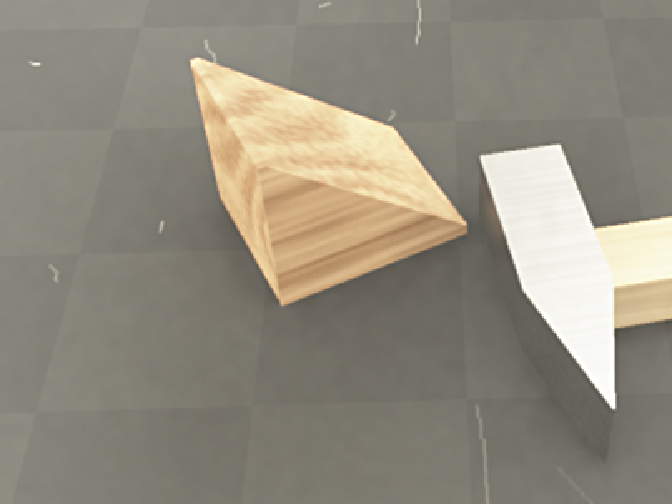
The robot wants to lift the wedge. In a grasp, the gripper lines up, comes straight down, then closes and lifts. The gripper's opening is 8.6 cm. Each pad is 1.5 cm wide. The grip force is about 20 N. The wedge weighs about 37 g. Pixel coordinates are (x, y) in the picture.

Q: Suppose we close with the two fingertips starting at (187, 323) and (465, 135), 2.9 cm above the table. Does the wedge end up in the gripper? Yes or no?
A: No
